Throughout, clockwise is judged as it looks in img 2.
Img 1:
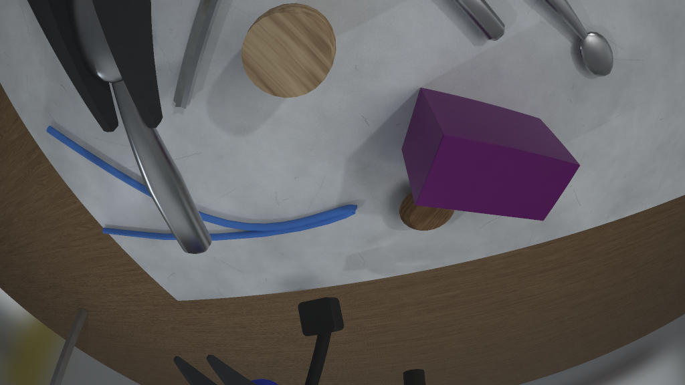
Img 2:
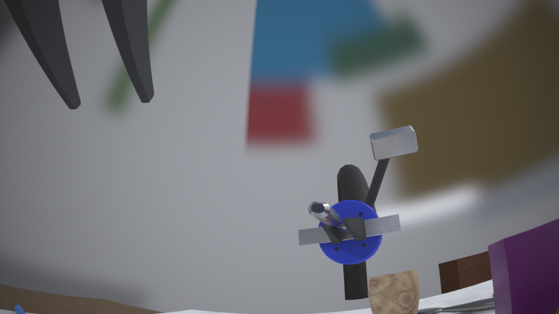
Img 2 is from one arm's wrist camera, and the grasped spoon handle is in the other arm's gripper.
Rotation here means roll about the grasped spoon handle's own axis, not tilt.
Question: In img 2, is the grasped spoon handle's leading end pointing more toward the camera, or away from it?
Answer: Toward

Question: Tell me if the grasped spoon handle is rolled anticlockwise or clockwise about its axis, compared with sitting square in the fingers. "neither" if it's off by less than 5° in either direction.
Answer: Clockwise
